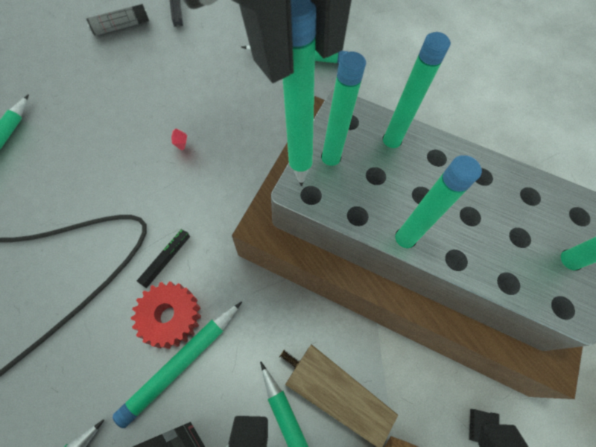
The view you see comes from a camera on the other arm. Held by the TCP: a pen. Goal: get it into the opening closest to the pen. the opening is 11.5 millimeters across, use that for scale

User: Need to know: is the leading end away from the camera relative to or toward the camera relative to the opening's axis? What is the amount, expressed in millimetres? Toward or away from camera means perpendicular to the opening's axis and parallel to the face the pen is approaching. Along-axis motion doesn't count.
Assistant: 2.9 mm toward
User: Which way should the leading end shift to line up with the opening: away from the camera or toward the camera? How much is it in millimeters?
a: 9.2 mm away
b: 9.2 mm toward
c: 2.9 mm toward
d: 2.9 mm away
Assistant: d
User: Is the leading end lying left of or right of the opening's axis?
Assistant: Left
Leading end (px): [301, 185]
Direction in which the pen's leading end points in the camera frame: [0.02, 0.44, 0.90]
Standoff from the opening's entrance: 14.8 mm
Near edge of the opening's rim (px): [309, 204]
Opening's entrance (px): [311, 195]
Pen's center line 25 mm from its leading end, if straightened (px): [304, 157]
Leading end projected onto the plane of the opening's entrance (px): [299, 198]
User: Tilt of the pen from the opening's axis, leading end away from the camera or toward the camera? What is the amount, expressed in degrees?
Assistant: 2 degrees toward
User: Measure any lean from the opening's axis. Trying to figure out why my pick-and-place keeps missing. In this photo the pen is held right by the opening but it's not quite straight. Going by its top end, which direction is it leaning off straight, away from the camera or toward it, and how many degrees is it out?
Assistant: Away from the camera, 2°
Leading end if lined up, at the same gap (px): [313, 181]
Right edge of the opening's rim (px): [321, 196]
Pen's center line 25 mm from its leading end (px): [300, 156]
